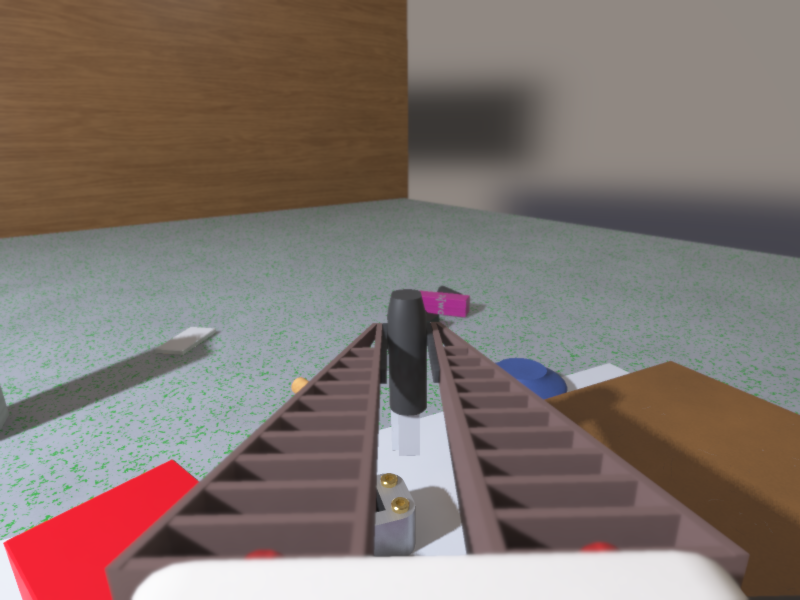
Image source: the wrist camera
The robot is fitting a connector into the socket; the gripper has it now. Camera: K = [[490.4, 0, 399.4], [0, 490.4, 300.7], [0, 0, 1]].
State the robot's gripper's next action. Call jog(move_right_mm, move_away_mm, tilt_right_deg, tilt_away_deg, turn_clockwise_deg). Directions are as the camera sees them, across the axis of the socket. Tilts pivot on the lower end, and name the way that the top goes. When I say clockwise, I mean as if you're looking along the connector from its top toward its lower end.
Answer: jog(-13.2, 7.4, 1, -2, -17)
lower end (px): x=409, y=445
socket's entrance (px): x=371, y=500
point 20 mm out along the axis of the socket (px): x=369, y=452
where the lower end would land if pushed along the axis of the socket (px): x=409, y=514
